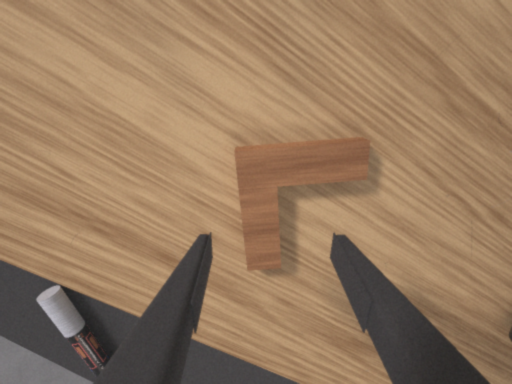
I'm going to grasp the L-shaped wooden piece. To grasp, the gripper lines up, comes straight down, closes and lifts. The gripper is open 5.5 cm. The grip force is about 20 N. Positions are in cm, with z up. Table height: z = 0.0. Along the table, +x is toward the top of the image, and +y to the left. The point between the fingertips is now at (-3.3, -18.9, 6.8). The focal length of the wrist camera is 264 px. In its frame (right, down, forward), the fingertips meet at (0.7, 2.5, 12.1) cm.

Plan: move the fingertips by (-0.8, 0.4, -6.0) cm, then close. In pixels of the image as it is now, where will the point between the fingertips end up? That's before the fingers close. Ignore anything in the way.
(259, 204)

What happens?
It's held firmly, and lifts cleanly.

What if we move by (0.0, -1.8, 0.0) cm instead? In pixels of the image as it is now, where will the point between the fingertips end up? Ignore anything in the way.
(311, 244)

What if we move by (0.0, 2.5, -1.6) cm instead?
(221, 227)
